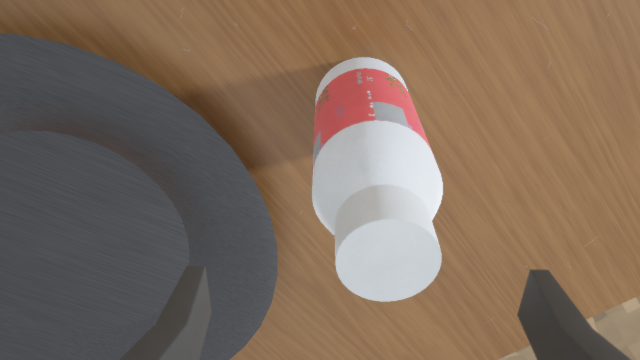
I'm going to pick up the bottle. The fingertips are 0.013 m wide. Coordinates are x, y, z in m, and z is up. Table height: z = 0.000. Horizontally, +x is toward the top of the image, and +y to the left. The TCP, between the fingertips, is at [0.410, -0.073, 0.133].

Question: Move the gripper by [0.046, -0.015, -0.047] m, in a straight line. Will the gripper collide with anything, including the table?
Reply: No.

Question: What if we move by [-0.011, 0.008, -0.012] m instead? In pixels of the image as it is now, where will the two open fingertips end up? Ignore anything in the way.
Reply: [192, 288] and [467, 291]
